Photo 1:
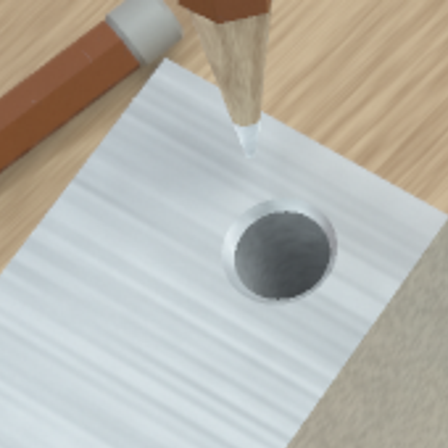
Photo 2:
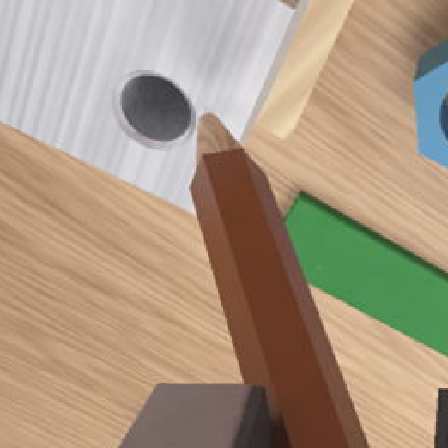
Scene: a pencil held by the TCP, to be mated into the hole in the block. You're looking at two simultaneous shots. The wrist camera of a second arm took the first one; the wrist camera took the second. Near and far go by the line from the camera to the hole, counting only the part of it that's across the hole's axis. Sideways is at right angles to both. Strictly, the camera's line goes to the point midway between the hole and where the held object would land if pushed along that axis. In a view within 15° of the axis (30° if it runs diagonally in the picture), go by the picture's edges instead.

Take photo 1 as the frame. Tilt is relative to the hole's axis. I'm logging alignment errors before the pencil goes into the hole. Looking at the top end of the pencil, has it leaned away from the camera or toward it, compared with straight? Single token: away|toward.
away
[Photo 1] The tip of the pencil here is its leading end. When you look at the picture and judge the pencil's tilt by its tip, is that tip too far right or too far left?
The tip is too far left.
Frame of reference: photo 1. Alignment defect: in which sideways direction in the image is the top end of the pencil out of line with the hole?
Right
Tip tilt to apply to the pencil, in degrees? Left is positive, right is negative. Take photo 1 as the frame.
-17°
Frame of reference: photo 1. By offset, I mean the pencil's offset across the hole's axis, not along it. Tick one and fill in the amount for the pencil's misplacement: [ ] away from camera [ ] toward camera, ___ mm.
Away from camera, 9.4 mm
